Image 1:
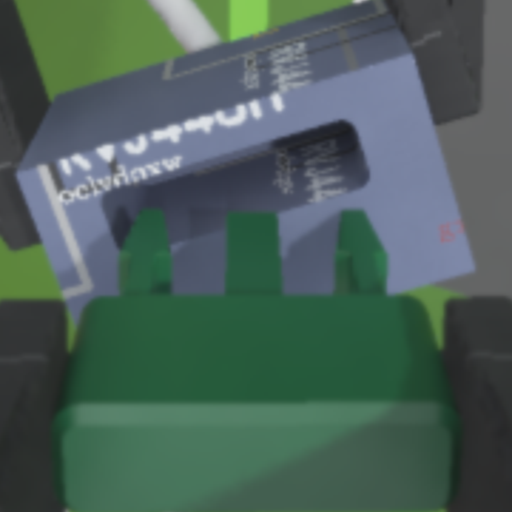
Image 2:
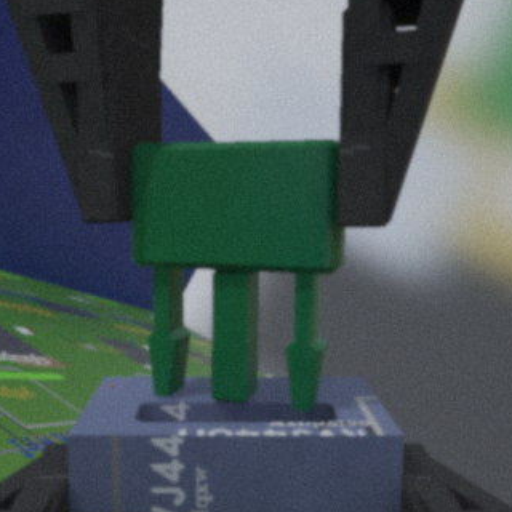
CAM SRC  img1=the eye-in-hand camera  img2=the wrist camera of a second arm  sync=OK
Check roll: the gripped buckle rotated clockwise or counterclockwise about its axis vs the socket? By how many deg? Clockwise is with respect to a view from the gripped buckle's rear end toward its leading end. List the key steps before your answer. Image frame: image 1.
Across its leading end, its midline runs from [139, 237] to [364, 237]
Matched to the socket, that would run from [145, 268] to [360, 206]
So it's rolled about 18° clockwise
Answer: Clockwise, 18 degrees

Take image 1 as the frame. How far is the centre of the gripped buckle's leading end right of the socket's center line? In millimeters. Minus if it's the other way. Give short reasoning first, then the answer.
Leading end at [252, 237], socket at [235, 188]
Gap along the axis ≈ 0.2 mm
Pushed straight in, it lands at [252, 236]
Its miss has a component of 16.8 px right
Scale that way ≈ 10.05 px/mm
Offset = 16.8 / 10.05 = 1.7 mm
Answer: +1.7

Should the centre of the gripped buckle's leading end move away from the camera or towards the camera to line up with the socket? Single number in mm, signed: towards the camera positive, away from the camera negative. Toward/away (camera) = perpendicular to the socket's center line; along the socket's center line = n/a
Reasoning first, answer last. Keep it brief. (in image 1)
Image 1: leading end at [252, 237], socket at [235, 188]
Image 2: leading end at [235, 396], socket at [236, 411]
Let g be the gap along the axis, d the offset away from image 1's camera, and s the offset to the right in image 1
s ≈ 1.7 mm
In image 1 it looks 4.8 mm out along the axis: 0.39 g + 0.92 d - 0.02 s = 4.8
In image 2 it looks 2.1 mm out along the axis: 0.94 g + 0.33 d + 0.1 s = 2.1
Solving: g = 0.2 mm, d = 5.2 mm
Answer: +5.2

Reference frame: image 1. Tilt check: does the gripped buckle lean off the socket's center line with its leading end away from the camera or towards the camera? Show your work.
If it were straight, the gripped buckle would be seen about 25° from end-on
It's seen about 27° from end-on
Its rear end leans 27 - 25 = 2° away from the camera, so its leading end points towards the camera
Answer: Towards
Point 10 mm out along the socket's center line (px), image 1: [234, 232]
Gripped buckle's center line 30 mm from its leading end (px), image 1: [256, 423]
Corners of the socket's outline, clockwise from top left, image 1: [96, 192], [352, 115], [373, 185], [121, 259]
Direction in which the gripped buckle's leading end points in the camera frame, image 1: [-0.01, -0.27, 0.96]
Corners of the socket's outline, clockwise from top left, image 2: [140, 402], [330, 402], [340, 422], [132, 422]
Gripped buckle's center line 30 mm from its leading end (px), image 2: [237, 182]
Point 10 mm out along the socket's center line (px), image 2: [236, 338]
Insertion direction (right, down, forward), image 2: [0.00, 0.99, 0.15]
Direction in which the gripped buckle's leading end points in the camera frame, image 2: [-0.01, 0.99, 0.12]
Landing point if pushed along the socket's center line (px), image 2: [235, 398]
